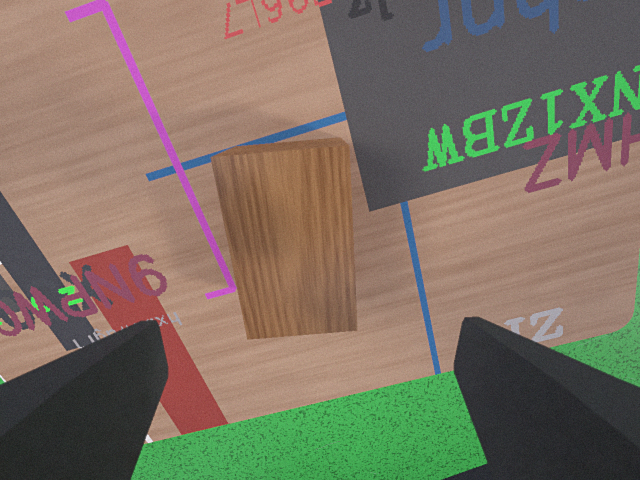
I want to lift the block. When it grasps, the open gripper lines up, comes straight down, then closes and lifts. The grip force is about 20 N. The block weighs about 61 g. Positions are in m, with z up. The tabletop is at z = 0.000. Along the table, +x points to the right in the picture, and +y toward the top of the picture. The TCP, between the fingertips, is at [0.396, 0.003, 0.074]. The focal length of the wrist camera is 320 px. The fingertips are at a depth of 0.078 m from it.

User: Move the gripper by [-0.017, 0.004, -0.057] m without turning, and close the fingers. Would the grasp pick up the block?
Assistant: Yes

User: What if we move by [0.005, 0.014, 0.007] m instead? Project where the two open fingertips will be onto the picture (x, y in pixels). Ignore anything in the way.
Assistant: [159, 316] and [504, 312]

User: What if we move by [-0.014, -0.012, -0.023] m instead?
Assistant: [155, 329] and [377, 327]

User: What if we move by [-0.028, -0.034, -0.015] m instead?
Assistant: [116, 402] and [336, 398]
